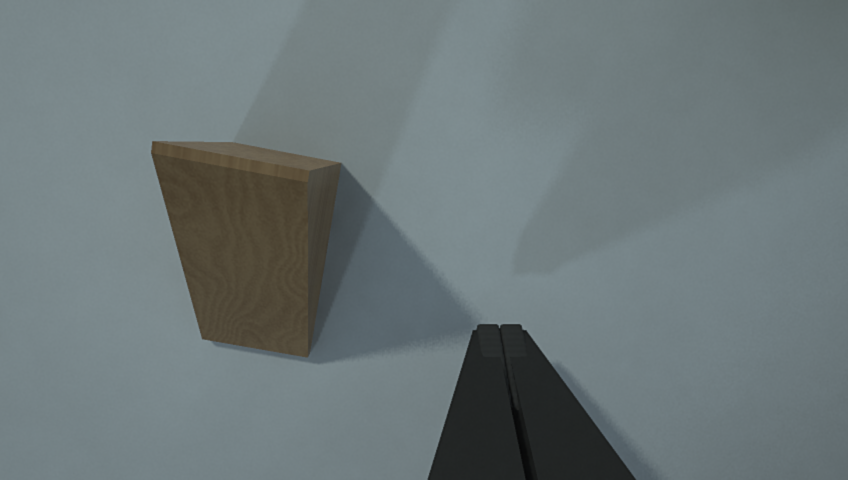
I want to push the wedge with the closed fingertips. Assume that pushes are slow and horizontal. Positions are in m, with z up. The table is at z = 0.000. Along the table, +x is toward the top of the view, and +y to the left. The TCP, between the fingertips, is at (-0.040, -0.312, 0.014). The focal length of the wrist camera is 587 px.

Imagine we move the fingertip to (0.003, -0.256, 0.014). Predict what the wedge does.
It slides, and turns counterclockwise by about 40° (seen from above).
